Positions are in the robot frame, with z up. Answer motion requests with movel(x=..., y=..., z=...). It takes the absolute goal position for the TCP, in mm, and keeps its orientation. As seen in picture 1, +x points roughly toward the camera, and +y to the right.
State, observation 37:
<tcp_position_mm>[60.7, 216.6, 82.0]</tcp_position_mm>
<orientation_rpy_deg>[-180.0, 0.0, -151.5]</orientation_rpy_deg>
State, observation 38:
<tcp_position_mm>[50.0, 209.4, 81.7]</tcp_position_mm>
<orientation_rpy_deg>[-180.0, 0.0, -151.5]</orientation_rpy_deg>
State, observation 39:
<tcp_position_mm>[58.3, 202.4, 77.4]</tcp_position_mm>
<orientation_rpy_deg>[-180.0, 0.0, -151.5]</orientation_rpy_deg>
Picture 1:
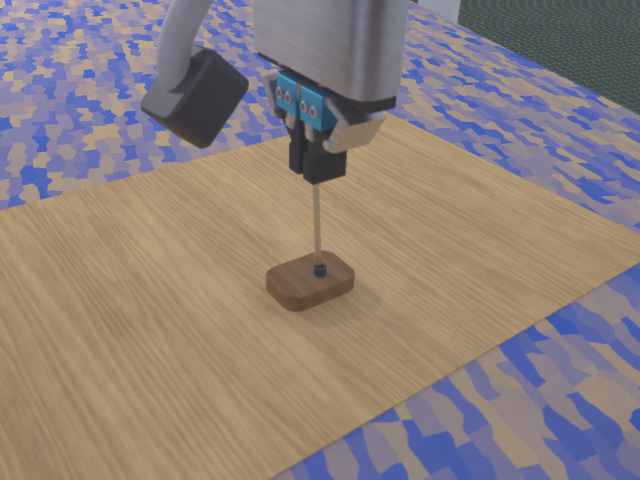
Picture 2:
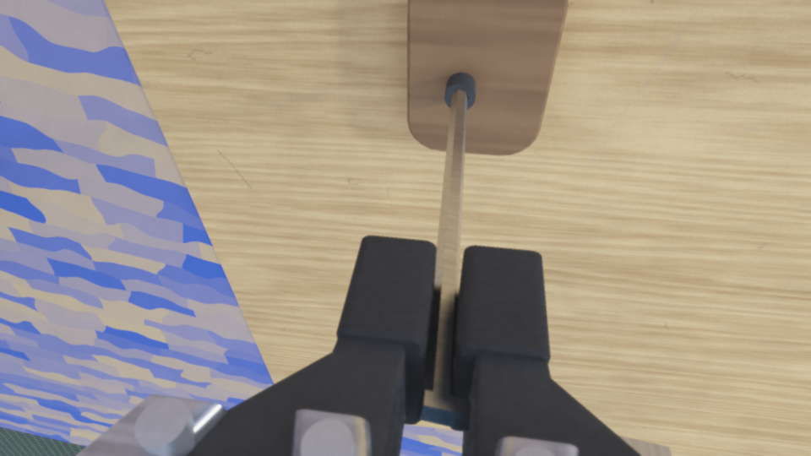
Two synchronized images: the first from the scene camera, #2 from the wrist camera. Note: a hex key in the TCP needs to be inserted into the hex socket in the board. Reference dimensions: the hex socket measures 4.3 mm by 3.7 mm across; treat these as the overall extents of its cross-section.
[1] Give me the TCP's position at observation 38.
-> [50.0, 209.4, 81.7]

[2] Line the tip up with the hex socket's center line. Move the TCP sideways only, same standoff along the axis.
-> movel(x=57.5, y=203.8, z=77.4)
